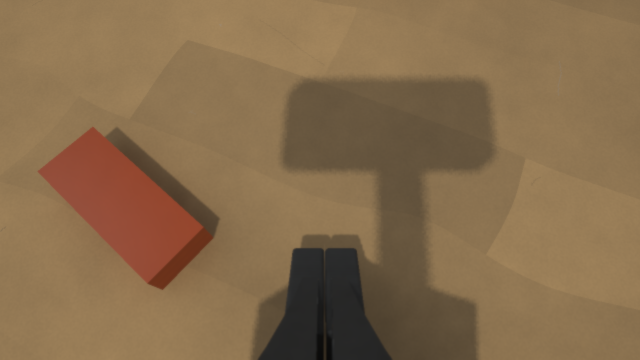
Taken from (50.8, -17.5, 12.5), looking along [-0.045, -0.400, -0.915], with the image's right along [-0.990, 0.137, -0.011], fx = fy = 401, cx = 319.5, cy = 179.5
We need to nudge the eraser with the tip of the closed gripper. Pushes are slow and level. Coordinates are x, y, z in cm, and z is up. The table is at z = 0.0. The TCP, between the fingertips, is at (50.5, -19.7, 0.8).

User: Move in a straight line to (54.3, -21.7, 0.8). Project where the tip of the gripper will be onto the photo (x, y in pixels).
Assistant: (192, 225)

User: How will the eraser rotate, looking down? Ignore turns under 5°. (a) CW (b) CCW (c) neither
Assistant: c

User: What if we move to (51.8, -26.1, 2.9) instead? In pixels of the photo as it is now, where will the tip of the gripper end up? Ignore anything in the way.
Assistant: (251, 54)
